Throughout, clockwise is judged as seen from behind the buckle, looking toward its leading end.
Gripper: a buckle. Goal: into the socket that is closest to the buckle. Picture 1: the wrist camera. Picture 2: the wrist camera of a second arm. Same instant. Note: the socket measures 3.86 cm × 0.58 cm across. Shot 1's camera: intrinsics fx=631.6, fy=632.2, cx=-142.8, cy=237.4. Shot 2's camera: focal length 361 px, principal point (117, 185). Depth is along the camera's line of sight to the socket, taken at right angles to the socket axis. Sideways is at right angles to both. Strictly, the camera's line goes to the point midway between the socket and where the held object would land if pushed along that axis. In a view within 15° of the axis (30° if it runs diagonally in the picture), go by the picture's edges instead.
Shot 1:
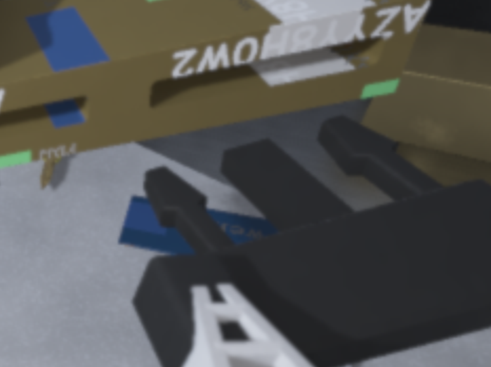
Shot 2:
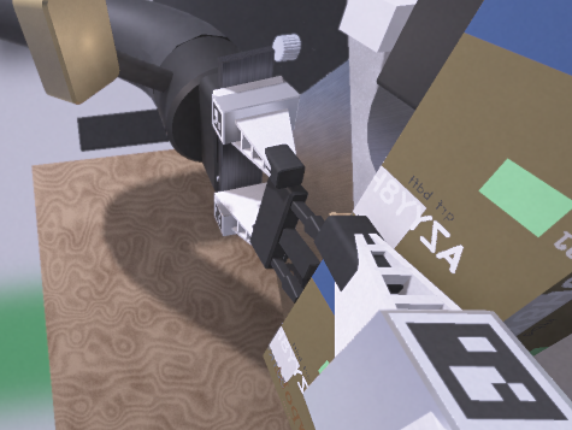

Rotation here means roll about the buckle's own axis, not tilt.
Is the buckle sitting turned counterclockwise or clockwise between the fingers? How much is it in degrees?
13.0 degrees counterclockwise
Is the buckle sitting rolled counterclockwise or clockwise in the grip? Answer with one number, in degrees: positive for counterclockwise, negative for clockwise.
13.0
